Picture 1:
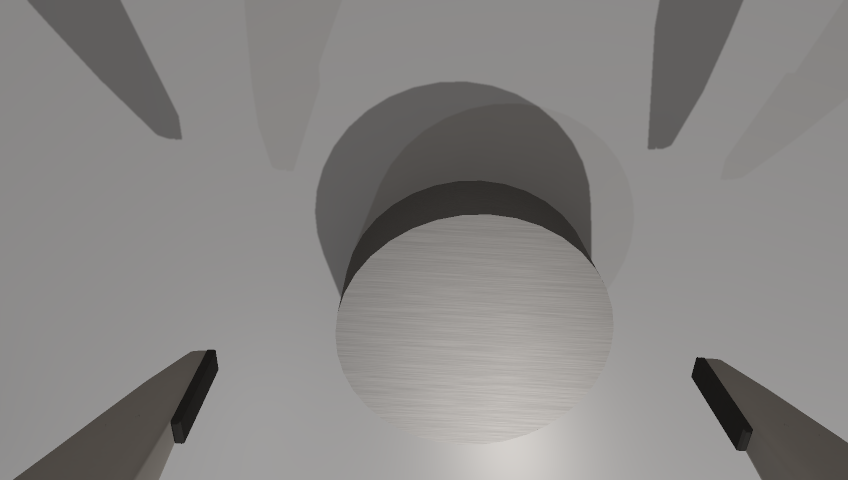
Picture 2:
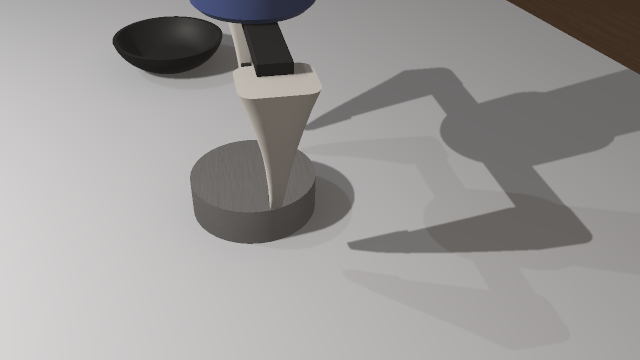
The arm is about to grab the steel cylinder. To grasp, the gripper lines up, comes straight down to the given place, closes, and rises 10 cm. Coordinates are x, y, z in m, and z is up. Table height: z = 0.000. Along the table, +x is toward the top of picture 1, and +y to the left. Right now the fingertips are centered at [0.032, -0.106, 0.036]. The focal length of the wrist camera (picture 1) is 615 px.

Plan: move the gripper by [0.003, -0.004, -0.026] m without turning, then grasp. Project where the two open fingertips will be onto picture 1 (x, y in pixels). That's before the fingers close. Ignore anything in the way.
[261, 286] and [671, 293]

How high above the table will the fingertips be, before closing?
0.010 m

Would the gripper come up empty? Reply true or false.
false
